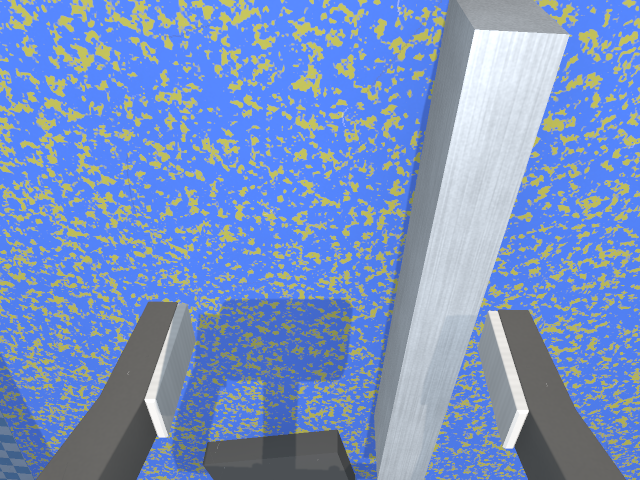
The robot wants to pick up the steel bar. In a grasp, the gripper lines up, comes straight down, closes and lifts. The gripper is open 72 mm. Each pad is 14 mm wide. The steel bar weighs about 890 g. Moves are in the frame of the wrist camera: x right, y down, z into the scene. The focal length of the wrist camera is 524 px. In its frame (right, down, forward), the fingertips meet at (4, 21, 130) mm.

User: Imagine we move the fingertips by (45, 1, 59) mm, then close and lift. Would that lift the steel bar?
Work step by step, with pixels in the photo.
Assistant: Open fingertips: (354, 300) and (554, 304)
Their height above the table: 7 mm
Way in: clear.
The fingers overlap it by 24 mm from their tips.
Width at the pads: 19 mm
Once gripped, the pads press on it head-on.
Weight: about 890 g
Center of mass: (433, 300), 9 mm horizontally from the middle of where it's gripped
The pads can hold that.
Answer: Yes.
